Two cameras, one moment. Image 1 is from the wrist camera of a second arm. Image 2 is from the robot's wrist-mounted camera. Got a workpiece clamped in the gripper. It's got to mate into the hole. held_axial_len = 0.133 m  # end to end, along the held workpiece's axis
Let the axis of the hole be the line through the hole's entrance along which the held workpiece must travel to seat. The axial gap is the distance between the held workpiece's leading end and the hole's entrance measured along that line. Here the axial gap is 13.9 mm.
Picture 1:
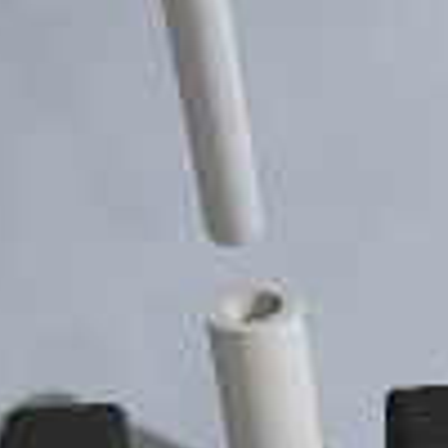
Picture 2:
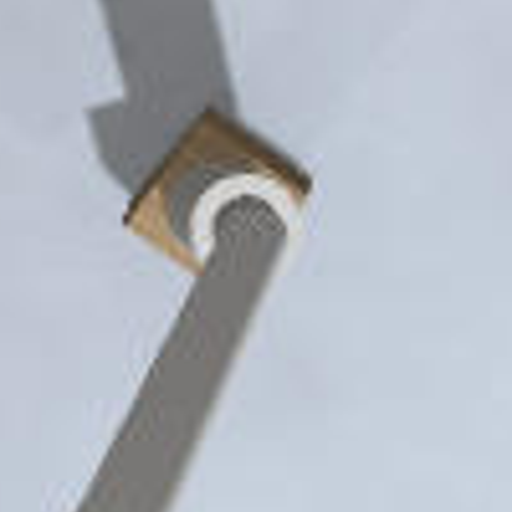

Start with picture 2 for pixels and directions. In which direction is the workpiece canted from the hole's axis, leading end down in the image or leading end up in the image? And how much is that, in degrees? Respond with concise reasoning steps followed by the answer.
Leading end at (255, 238)
50 mm back along its center line: (174, 410)
If it were straight, that would be at (326, 283)
The difference has a component of 136.3 px down in the image
At about 10.12 px/mm, that's 136.3 / 10.12 = 13.5 mm
Its back end leans asin(13.5 / 50) = 16° that way, so its leading end points up in the image
=> up, 16°
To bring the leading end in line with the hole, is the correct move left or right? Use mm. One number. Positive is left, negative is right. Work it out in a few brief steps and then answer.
Leading end at (255, 238), hole at (246, 230)
Gap along the axis ≈ 13.9 mm
Pushed straight in, it lands at (240, 228)
Its miss has a component of 6.2 px left
Scale that way ≈ 7.83 px/mm
Offset = 6.2 / 7.83 = 0.8 mm
=> -0.8
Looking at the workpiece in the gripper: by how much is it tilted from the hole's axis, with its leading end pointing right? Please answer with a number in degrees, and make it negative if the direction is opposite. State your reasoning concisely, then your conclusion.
Leading end at (255, 238)
50 mm back along its center line: (174, 410)
If it were straight, that would be at (326, 283)
The difference has a component of 141.7 px left
At about 10.15 px/mm, that's 141.7 / 10.15 = 14.0 mm
Its back end leans asin(14.0 / 50) = 16° that way, so its leading end points right
=> 16
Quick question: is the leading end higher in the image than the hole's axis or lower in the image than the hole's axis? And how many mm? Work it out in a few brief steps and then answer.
Leading end at (255, 238), hole at (246, 230)
Gap along the axis ≈ 13.9 mm
Pushed straight in, it lands at (240, 228)
Its miss has a component of 1.6 px up in the image
Scale that way ≈ 7.82 px/mm
Offset = 1.6 / 7.82 = 0.2 mm
=> higher, 0.2 mm
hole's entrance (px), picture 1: (252, 306)
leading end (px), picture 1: (234, 225)
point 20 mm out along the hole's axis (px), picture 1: (232, 184)
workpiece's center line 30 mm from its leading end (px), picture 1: (208, 77)
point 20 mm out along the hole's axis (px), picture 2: (269, 244)
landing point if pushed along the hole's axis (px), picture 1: (248, 308)
